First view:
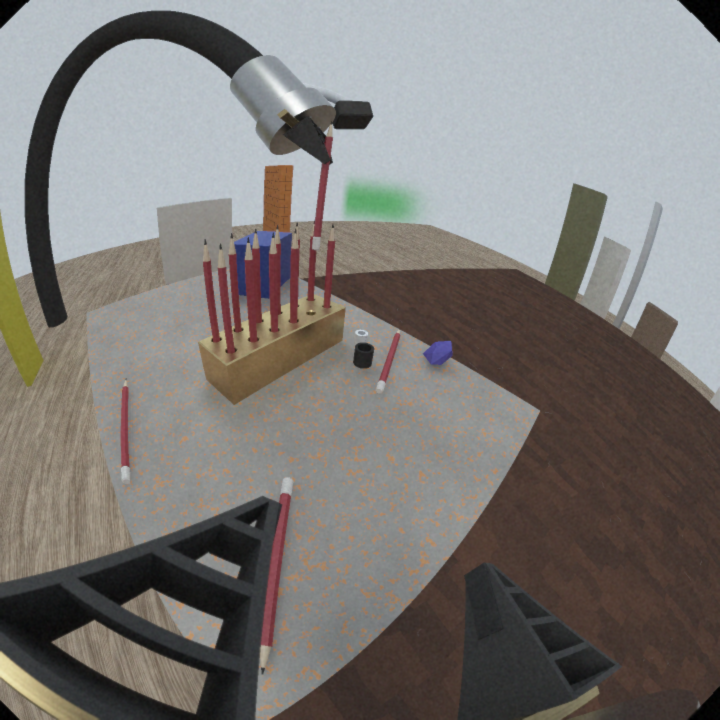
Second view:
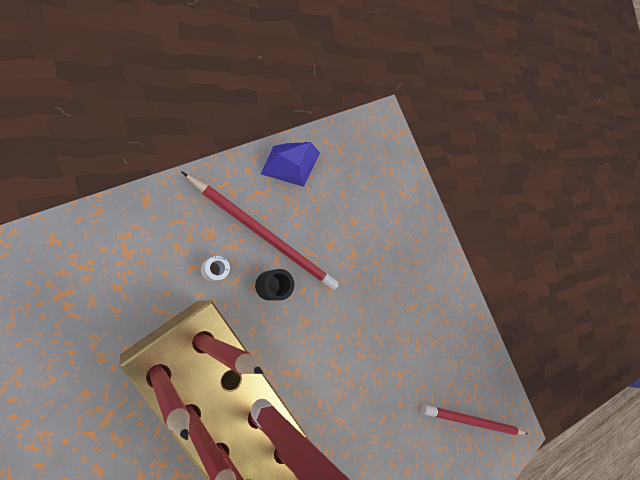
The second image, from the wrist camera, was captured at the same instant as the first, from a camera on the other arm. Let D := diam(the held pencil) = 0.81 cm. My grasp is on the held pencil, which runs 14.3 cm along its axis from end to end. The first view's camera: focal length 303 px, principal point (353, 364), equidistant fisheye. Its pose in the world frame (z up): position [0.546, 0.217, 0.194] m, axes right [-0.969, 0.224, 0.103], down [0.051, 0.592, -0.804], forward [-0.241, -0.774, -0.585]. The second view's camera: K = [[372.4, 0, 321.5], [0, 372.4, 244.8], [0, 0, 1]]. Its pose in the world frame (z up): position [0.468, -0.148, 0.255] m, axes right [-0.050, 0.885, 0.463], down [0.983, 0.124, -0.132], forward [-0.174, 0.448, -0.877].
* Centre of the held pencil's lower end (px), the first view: (315, 249)
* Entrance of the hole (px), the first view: (310, 312)
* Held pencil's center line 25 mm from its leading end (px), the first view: (318, 226)
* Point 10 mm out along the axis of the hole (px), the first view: (311, 304)
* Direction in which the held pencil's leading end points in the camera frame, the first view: [-0.12, 0.89, 0.44]
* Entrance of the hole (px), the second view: (231, 380)
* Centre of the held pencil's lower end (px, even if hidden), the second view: (260, 409)
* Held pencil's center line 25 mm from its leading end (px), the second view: (274, 424)
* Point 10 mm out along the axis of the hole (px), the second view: (236, 384)
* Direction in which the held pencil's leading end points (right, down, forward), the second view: [-0.32, 0.21, 0.92]
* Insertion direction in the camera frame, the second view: [-0.46, 0.13, 0.88]
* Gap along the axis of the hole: 72 mm
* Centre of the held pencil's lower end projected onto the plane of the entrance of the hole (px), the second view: (219, 376)
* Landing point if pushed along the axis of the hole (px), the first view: (312, 310)
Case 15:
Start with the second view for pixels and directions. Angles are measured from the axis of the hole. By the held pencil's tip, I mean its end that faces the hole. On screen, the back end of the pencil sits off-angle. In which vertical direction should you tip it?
Down
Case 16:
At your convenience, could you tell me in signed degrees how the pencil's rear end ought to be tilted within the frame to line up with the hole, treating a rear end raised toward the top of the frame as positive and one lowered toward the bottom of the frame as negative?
-3.9°
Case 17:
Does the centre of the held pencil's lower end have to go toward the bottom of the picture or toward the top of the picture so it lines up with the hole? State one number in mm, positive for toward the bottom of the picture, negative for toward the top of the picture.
3
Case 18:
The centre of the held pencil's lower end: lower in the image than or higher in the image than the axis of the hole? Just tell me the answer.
Higher
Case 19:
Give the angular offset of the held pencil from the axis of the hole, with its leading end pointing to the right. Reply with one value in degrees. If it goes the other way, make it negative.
8.7
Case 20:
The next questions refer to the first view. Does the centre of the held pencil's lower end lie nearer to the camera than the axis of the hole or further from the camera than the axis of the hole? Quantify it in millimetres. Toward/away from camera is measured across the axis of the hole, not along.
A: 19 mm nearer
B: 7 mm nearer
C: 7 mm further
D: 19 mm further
C
